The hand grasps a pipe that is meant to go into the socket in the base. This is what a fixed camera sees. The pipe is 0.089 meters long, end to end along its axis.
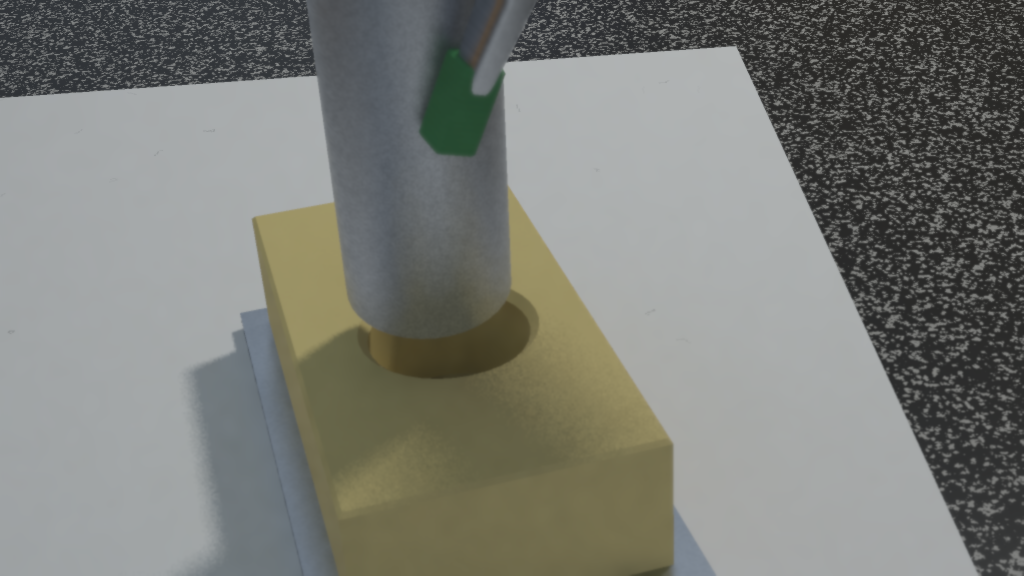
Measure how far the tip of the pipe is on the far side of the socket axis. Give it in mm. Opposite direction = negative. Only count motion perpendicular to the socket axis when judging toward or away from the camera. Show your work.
Tip at [429, 282], socket at [448, 326]
Gap along the axis ≈ 14.4 mm
Pushed straight in, it lands at [434, 339]
Its miss has a component of 11.6 px towards the camera
Scale that way ≈ 2.49 px/mm
Offset = 11.6 / 2.49 = 4.7 mm
Answer: -4.7

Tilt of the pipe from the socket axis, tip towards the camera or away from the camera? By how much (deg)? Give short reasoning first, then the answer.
If it were straight, the pipe would be seen about 59° from end-on
It's seen about 49° from end-on
Its upper end leans 59 - 49 = 10° towards the camera, so its tip points away from the camera
Answer: 10 degrees away

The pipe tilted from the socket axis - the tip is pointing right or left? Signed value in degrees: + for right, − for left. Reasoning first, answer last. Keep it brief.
Tip at [429, 282]
50 mm back along its center line: [411, 81]
If it were straight, that would be at [406, 61]
The difference has a component of 3.1 px right
At about 5.25 px/mm, that's 3.1 / 5.25 = 0.6 mm
Its upper end leans asin(0.6 / 50) = 1° that way, so its tip points left
Answer: -1
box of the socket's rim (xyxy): [366, 284, 529, 373]
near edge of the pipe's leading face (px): [434, 338]
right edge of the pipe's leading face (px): [511, 275]
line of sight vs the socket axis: 57 degrees
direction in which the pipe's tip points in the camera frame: [0.03, 0.75, 0.66]
